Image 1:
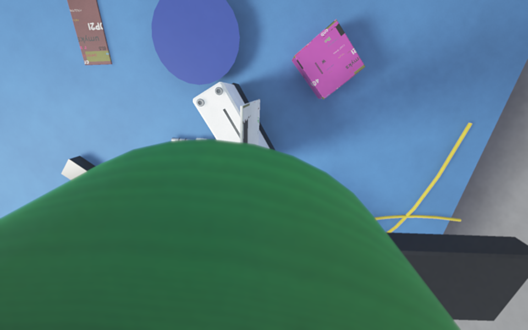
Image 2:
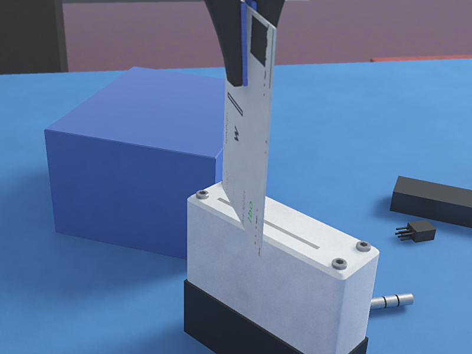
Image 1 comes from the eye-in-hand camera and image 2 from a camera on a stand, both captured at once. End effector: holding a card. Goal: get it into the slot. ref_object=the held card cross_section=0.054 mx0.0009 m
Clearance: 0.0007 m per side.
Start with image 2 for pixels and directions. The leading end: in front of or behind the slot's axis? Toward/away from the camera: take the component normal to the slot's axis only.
in front
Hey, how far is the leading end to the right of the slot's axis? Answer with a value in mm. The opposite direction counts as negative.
-10.6
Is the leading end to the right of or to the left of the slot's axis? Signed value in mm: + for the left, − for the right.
10.6
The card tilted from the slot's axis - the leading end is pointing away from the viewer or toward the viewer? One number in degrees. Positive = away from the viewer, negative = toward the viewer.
0
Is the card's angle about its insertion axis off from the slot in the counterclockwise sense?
No.
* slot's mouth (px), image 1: (242, 140)
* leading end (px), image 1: (258, 136)
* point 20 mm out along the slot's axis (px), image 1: (238, 146)
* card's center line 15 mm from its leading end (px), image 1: (256, 140)
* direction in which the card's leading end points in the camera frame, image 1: [0.05, -0.33, 0.94]
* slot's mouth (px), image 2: (265, 221)
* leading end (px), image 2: (240, 219)
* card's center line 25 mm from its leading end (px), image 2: (242, 164)
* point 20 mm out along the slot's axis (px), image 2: (268, 180)
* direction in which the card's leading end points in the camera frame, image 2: [-0.04, 0.88, 0.47]
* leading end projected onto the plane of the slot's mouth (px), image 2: (239, 232)
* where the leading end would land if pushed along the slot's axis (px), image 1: (258, 134)
